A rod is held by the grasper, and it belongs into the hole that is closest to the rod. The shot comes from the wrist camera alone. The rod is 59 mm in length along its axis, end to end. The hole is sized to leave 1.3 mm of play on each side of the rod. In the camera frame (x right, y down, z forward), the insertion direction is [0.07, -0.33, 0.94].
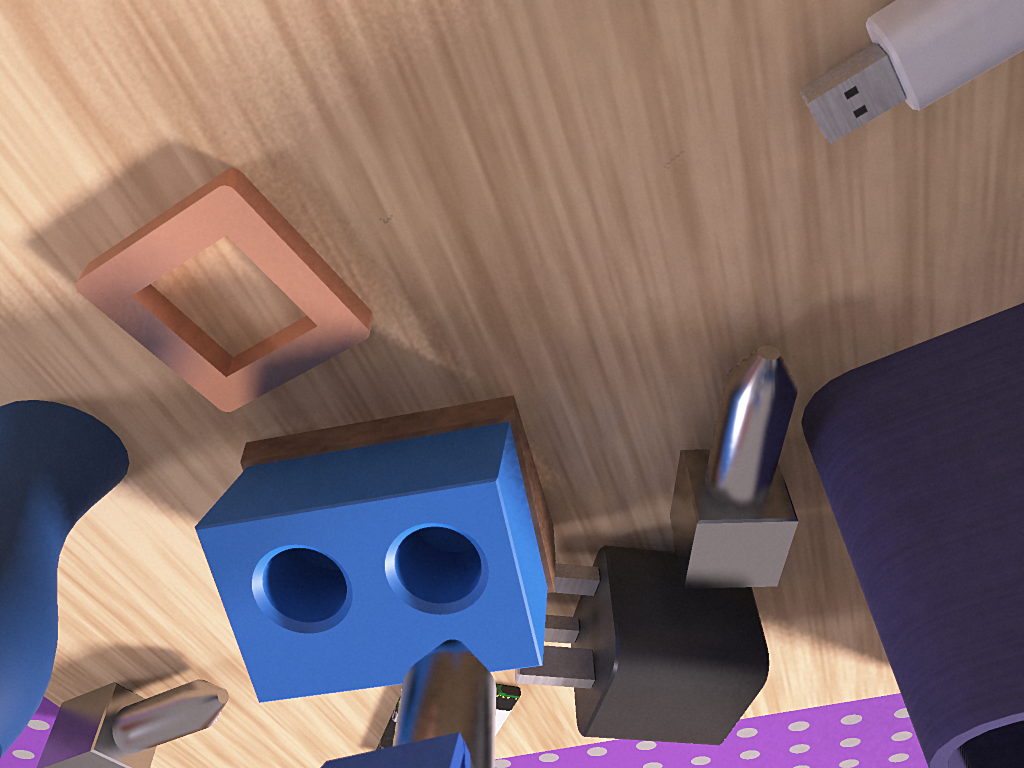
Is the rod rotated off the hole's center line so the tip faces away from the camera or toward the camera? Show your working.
If it were straight, the rod would be seen about 37° from end-on
It's seen about 42° from end-on
Its rear end leans 42 - 37 = 5° away from the camera, so its tip points toward the camera
Final answer: Toward
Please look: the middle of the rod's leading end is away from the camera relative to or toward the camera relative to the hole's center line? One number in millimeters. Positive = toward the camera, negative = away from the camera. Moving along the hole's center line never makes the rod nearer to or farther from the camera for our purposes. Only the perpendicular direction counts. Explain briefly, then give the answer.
Tip at [452, 649], hole at [436, 569]
Gap along the axis ≈ 25.0 mm
Pushed straight in, it lands at [472, 564]
Its miss has a component of 14.4 px toward the camera
Scale that way ≈ 4.84 px/mm
Offset = 14.4 / 4.84 = 3.0 mm
Final answer: 3.0
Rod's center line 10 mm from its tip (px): [448, 699]
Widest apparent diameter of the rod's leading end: 27 px
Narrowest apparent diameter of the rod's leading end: 21 px
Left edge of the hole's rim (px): [393, 558]
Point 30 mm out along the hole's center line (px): [404, 677]
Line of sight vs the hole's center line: 32 deg
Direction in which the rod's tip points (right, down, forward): [0.00, -0.43, 0.90]
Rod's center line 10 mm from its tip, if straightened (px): [443, 693]
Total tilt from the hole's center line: 7 deg
